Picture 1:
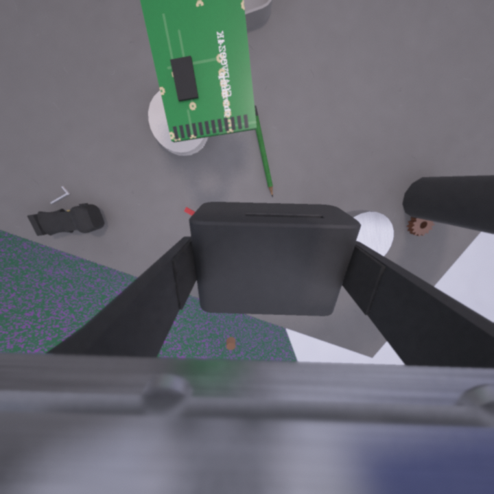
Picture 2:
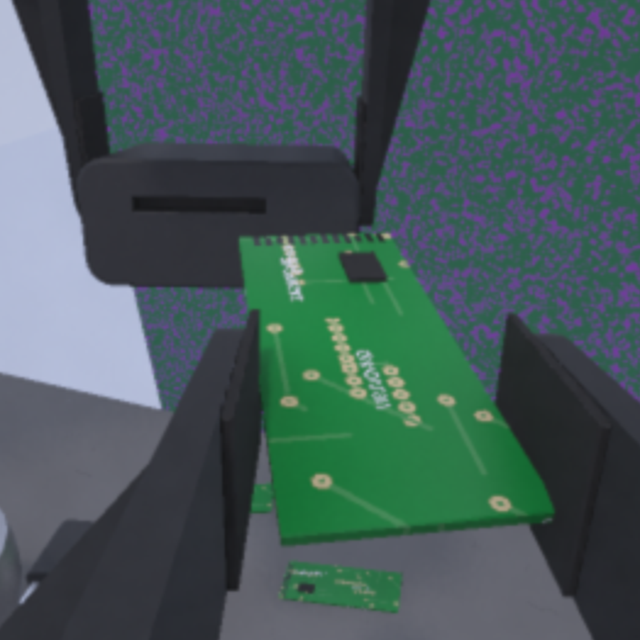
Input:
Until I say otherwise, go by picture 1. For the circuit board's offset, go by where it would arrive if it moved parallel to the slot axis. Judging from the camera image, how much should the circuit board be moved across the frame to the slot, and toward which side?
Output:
25 mm toward the right
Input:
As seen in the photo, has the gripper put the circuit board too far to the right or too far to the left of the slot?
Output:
It has put it too far to the left.
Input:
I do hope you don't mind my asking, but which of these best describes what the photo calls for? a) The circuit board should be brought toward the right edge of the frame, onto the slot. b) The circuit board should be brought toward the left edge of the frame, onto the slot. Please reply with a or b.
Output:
a
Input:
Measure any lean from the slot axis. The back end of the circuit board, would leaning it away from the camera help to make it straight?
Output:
No
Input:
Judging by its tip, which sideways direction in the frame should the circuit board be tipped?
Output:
Left
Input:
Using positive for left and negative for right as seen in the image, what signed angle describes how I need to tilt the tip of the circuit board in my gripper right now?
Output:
9°
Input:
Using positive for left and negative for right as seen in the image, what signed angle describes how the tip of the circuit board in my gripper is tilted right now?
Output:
-9°
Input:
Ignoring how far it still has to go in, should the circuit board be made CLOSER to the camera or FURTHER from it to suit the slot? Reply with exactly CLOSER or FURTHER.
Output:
CLOSER
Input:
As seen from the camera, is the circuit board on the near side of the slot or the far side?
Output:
far
